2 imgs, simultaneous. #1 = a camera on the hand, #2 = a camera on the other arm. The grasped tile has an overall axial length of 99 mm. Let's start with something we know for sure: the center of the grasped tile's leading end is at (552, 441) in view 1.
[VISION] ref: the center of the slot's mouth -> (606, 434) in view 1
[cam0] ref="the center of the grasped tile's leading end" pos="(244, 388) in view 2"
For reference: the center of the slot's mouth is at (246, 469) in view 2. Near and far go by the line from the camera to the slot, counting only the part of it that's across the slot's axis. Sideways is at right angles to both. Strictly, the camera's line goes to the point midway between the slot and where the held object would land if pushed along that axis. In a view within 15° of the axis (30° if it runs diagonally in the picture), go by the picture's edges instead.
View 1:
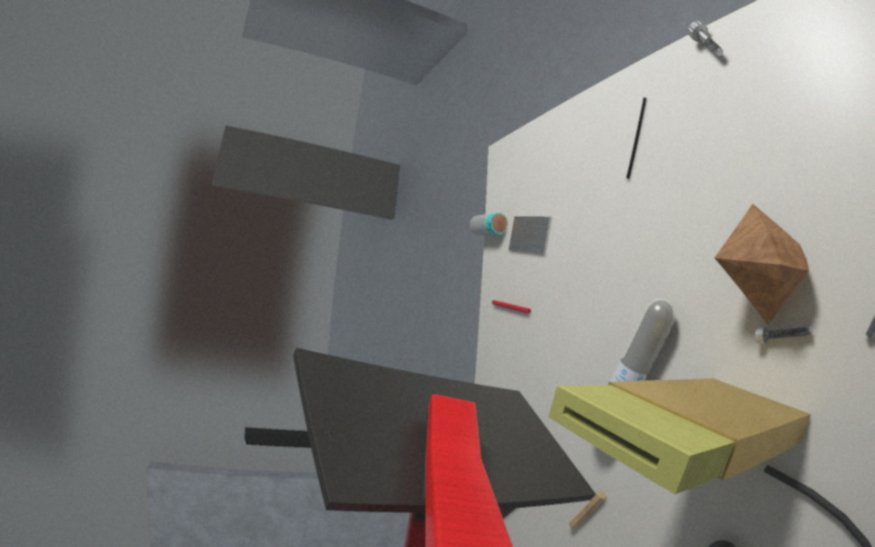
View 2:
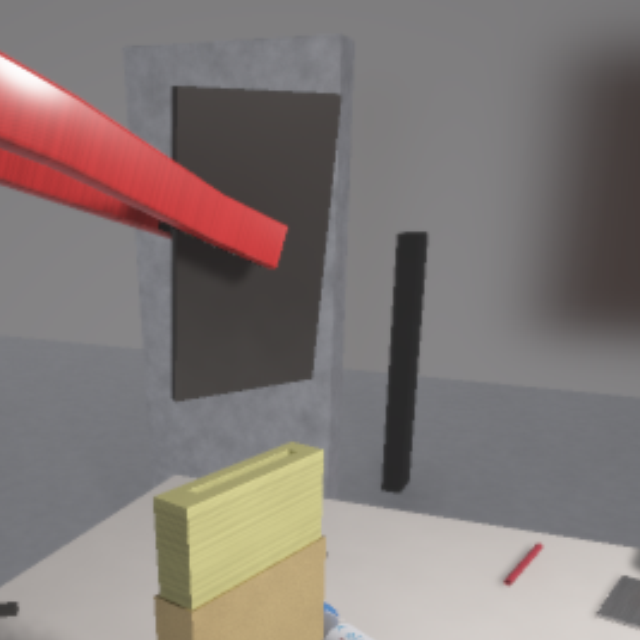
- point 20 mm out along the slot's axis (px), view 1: (574, 438)
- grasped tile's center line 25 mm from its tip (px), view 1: (507, 439)
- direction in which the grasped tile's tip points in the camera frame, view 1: [0.81, 0.27, 0.51]
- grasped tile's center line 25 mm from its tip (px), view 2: (248, 323)
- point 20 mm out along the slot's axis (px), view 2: (246, 420)
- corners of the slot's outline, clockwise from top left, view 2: (189, 490), (289, 449), (297, 451), (197, 492)
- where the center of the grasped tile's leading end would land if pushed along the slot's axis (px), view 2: (246, 469)
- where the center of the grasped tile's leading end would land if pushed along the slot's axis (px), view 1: (606, 435)
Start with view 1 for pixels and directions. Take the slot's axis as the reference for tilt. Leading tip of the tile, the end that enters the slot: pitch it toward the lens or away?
Toward the lens
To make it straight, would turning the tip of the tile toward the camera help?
Yes
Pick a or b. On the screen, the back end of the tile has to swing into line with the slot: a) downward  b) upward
a
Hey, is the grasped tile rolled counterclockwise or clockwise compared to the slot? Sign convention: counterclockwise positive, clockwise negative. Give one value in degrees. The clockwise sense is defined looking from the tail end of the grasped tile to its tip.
-19
